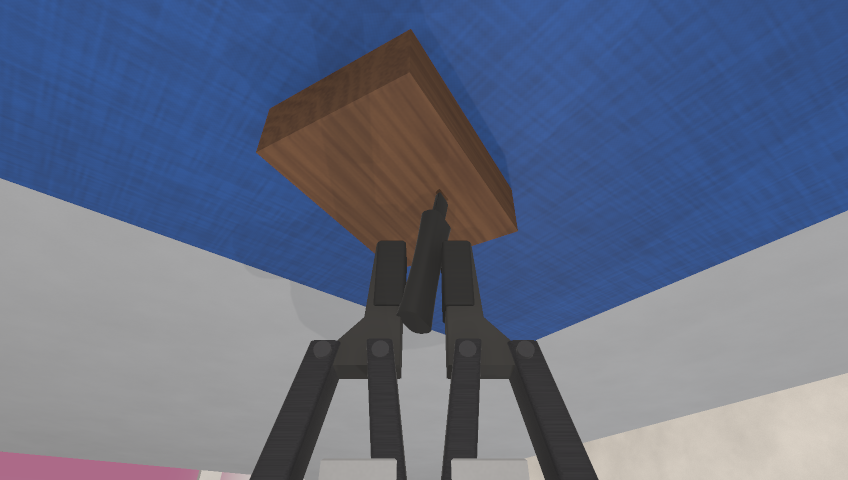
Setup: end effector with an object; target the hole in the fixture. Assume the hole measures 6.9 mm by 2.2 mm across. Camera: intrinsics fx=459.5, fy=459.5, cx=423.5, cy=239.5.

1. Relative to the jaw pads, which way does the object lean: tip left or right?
Right
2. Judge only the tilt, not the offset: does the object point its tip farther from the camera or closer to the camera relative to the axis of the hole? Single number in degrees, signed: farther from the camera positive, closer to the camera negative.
4
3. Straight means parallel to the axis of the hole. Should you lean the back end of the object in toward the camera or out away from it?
away
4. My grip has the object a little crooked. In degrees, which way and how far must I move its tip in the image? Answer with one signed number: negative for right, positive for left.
10°
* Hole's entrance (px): [441, 195]
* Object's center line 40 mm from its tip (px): [420, 293]
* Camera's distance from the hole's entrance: 16.1 cm
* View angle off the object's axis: 46 degrees
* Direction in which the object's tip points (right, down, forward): [0.18, -0.76, 0.62]
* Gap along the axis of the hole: 1 mm
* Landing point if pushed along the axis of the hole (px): [441, 195]
